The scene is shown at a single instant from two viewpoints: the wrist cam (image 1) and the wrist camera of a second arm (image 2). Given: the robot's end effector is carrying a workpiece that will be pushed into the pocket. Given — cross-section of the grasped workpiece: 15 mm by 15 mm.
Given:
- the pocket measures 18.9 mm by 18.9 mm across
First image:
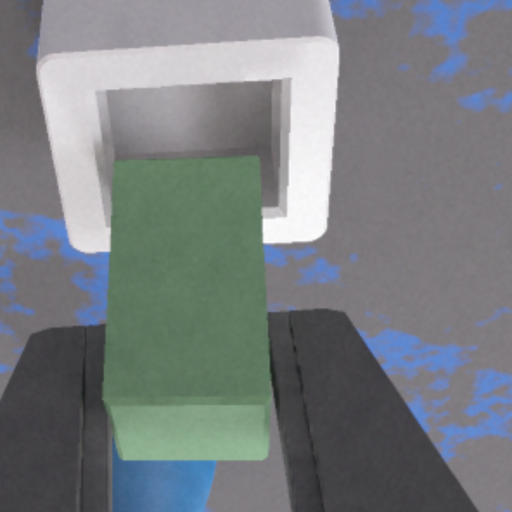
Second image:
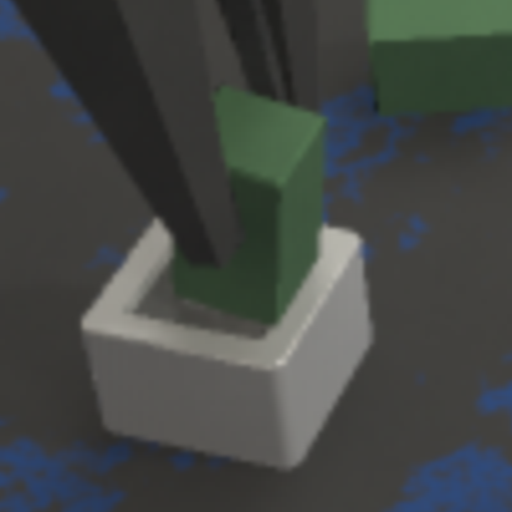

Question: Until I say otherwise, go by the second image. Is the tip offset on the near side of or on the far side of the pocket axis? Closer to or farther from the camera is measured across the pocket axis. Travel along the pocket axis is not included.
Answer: near side

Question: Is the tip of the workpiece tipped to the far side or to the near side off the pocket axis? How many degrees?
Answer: far side, 7°
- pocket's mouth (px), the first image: [192, 157]
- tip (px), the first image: [189, 195]
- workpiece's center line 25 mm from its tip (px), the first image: [189, 409]
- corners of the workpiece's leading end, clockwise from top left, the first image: [120, 159], [253, 155], [252, 227], [131, 230]
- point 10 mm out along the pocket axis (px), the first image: [195, 226]
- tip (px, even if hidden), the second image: [247, 278]
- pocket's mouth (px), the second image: [222, 278]
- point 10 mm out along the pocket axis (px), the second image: [213, 223]
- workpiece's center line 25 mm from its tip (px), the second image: [249, 146]
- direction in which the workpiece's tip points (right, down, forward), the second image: [-0.14, 0.69, 0.71]
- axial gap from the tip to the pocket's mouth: 1.5 mm
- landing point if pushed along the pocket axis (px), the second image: [248, 286]
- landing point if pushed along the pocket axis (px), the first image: [188, 185]
